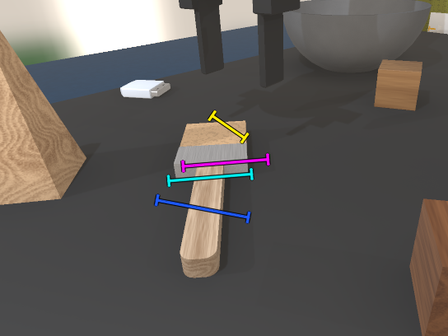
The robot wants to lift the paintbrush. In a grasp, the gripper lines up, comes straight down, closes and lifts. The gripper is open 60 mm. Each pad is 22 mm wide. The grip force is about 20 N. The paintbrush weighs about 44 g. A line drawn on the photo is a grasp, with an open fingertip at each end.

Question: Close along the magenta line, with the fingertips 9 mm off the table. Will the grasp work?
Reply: No
